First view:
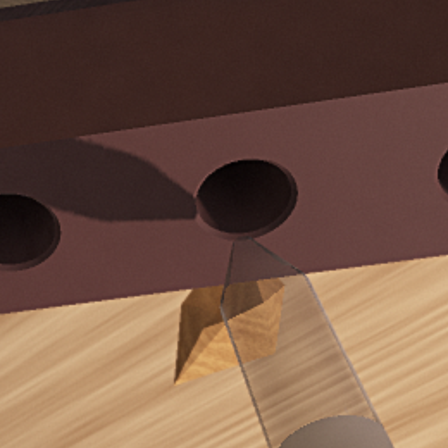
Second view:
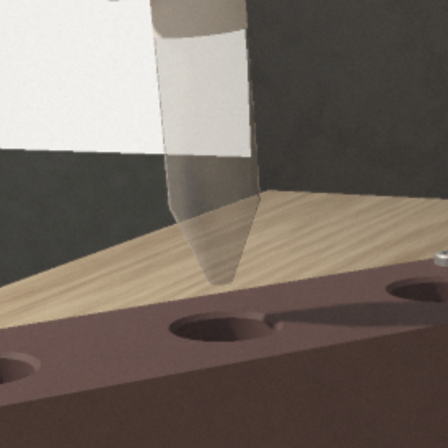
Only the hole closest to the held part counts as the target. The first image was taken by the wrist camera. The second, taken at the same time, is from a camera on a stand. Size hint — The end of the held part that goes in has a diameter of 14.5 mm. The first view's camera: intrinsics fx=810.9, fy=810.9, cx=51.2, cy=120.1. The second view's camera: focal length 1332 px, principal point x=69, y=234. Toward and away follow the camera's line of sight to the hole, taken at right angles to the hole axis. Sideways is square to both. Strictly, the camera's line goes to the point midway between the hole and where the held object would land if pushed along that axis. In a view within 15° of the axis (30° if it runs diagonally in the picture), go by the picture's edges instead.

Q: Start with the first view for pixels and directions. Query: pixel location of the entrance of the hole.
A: x=244, y=200
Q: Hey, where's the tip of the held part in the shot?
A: x=242, y=244
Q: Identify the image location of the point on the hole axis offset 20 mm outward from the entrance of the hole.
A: x=274, y=284
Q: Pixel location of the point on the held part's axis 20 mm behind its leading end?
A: x=280, y=333
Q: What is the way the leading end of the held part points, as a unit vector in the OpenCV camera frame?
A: [-0.08, -0.53, 0.85]
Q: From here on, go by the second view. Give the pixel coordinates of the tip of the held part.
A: x=221, y=282
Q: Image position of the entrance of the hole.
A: x=225, y=325
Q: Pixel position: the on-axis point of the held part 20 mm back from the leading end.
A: x=210, y=160
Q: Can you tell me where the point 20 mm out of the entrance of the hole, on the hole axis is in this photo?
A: x=220, y=202
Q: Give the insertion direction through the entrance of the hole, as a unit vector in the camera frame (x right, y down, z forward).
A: [0.06, 0.98, 0.20]
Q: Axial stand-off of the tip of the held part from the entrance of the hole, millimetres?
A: 6.1 mm
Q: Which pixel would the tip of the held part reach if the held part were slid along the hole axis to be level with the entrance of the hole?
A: x=222, y=318
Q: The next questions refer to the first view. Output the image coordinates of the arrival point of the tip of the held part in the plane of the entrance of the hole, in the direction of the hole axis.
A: x=235, y=220
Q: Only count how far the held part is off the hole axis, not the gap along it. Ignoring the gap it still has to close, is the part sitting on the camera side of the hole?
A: No
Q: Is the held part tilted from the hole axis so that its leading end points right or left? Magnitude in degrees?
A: 3° left
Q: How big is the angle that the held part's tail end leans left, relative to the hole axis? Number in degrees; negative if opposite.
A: -3
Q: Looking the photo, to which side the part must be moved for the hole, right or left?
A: Right
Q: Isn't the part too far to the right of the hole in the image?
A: No
